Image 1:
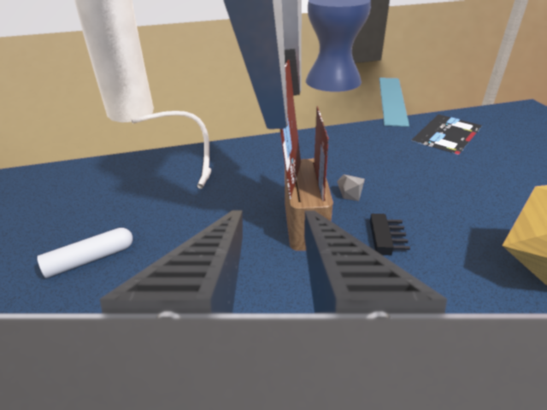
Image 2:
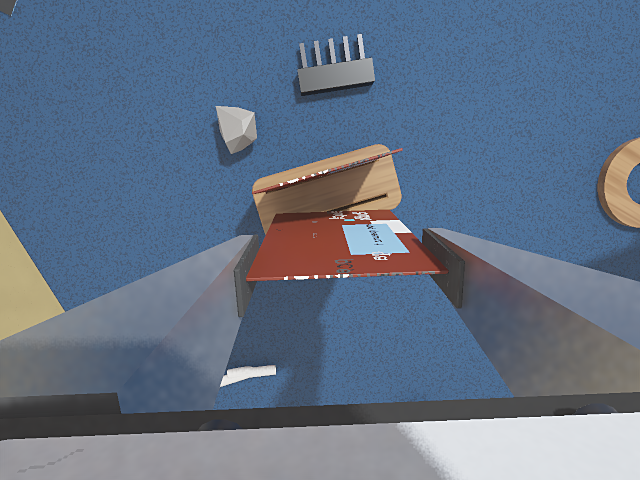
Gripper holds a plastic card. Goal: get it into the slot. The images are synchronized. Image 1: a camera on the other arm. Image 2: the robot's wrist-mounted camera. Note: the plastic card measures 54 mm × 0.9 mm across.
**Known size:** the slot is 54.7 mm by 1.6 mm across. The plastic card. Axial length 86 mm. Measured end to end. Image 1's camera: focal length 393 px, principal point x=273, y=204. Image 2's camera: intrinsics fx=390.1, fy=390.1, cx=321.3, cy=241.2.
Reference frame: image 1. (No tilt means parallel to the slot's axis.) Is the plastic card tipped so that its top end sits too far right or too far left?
left
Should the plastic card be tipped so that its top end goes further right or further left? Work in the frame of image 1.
right
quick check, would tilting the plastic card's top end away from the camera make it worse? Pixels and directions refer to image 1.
yes
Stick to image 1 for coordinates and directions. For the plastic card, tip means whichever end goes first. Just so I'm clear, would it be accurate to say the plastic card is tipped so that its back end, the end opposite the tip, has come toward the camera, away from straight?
No
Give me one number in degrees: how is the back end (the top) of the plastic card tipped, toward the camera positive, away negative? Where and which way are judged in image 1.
-2°
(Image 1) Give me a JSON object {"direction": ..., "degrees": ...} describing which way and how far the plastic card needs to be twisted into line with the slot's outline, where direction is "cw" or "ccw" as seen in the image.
{"direction": "ccw", "degrees": 14}
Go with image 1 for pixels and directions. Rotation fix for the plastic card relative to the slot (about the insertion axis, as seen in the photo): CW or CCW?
CCW
